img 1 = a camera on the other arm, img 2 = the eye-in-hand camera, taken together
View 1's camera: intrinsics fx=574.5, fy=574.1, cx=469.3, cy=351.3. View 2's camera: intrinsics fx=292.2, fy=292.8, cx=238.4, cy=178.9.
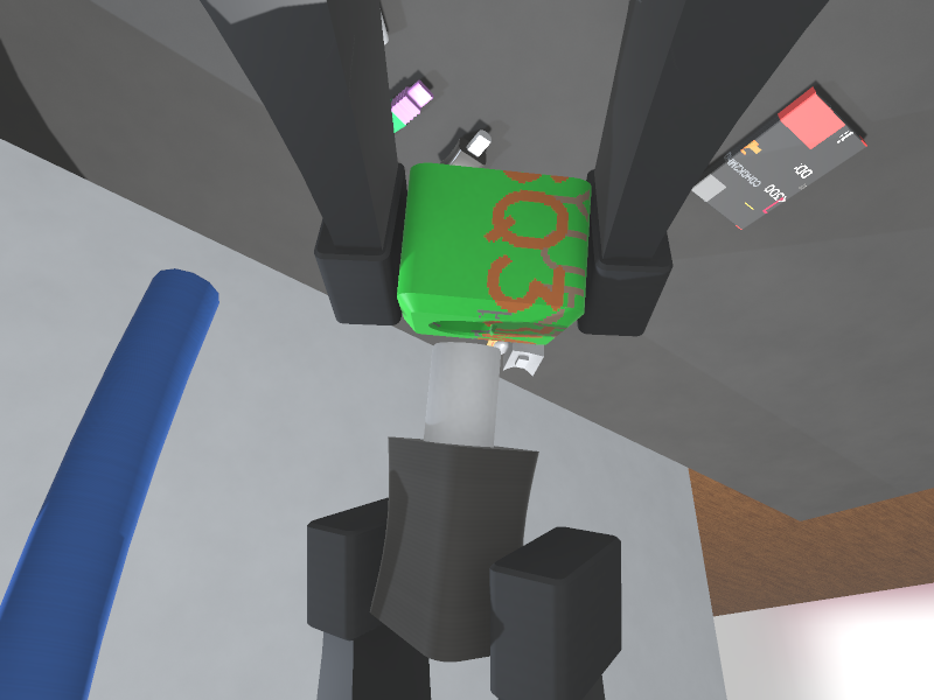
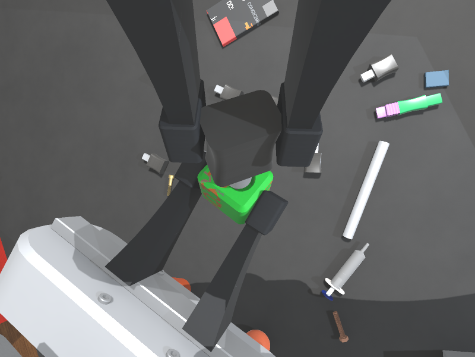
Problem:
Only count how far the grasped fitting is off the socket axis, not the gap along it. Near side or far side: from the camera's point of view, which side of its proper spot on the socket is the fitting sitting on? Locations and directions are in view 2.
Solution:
Near side
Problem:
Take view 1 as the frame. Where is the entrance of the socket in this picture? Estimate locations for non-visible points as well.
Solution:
[469, 329]
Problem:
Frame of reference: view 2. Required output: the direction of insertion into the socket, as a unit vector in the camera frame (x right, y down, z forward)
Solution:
[-0.02, 0.40, 0.92]
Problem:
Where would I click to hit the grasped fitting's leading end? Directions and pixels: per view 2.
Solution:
[238, 177]
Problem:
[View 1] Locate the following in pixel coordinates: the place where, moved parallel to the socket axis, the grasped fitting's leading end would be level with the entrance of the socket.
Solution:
[469, 327]
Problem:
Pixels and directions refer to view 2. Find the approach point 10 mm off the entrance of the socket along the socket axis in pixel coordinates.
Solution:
[241, 166]
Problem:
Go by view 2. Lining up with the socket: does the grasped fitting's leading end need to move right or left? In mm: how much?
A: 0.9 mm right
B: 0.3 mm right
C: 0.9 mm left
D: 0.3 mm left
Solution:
A
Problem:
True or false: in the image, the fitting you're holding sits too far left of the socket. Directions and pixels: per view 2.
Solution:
True
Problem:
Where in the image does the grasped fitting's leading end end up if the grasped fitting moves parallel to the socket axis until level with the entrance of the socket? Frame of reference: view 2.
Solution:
[238, 180]
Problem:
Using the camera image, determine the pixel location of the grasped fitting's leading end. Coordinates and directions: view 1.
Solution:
[468, 347]
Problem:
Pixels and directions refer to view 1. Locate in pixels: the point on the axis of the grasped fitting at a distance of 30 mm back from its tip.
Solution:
[448, 566]
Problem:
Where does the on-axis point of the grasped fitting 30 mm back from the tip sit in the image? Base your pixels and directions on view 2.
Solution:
[240, 134]
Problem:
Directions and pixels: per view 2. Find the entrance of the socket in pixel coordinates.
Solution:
[240, 177]
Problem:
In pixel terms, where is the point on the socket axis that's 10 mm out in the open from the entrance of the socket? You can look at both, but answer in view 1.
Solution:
[463, 397]
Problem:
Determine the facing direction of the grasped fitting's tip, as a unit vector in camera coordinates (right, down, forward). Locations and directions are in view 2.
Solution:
[-0.02, 0.40, 0.92]
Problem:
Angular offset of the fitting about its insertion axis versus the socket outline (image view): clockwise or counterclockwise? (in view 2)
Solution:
clockwise
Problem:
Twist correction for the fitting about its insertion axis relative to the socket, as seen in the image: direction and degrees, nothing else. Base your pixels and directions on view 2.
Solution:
counterclockwise 30.3°
